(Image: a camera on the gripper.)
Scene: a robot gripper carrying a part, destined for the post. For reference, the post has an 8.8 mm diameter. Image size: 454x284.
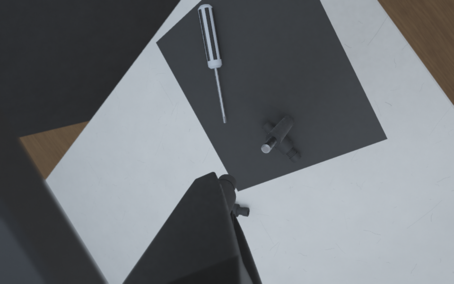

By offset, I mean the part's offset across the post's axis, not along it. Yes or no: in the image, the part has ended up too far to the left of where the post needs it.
Yes

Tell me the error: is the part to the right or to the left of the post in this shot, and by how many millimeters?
To the left, 11 millimeters

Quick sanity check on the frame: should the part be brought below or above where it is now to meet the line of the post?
Above

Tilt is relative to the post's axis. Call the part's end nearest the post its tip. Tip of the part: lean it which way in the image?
Right

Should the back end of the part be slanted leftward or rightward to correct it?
It should be slanted leftward.

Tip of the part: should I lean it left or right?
Right.
